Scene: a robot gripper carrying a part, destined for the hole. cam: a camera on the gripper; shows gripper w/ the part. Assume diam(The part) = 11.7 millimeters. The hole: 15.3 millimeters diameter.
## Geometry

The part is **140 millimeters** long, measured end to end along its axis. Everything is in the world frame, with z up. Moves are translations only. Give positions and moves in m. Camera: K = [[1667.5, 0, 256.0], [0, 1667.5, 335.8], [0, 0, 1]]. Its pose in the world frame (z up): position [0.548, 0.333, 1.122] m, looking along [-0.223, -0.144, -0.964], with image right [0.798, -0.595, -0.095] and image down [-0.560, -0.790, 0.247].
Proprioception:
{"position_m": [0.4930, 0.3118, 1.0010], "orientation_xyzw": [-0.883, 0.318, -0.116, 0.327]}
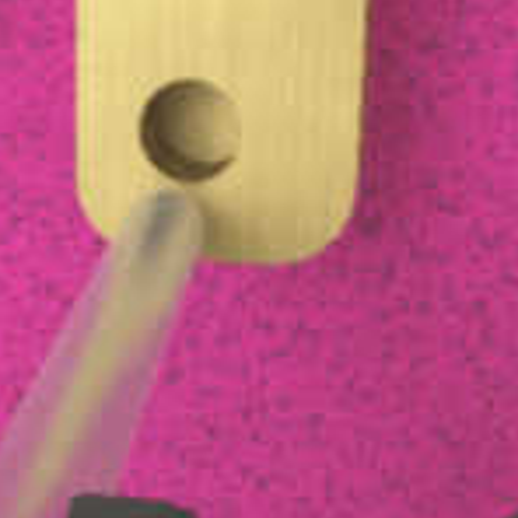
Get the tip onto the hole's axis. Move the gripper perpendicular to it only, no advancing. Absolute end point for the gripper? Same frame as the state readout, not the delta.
[0.5036, 0.3209, 1.0010]

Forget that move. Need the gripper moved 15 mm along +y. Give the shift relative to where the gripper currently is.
[0.0000, 0.0150, 0.0000]
